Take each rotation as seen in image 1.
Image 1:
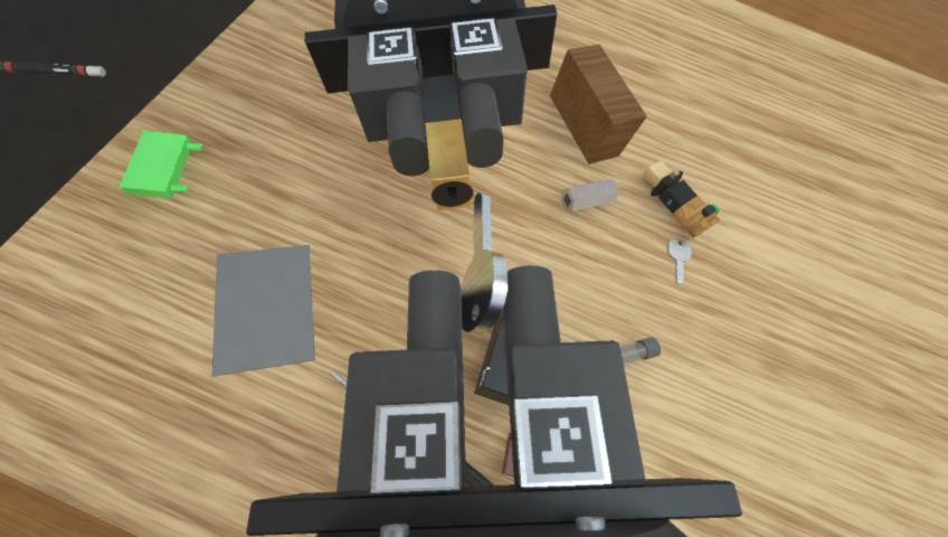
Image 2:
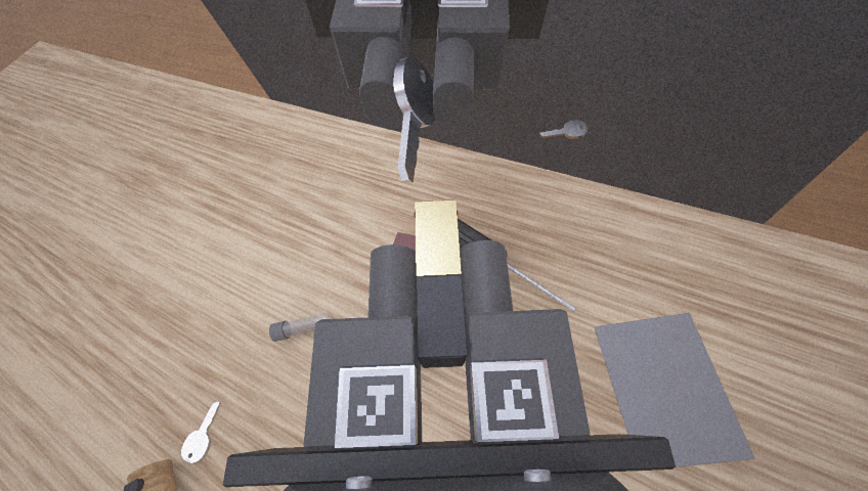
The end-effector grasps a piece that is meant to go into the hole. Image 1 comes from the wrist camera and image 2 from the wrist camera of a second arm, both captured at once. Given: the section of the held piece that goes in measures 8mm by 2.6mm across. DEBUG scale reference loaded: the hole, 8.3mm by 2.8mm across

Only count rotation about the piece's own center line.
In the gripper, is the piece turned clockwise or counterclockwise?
clockwise
